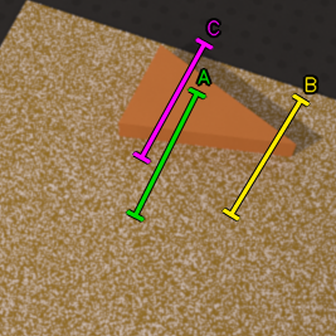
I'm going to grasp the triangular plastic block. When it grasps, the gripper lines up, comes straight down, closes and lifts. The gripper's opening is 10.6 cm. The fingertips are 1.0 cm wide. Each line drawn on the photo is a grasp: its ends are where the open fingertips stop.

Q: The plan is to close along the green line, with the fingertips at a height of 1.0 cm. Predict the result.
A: A finger hits the triangular plastic block on the way in.
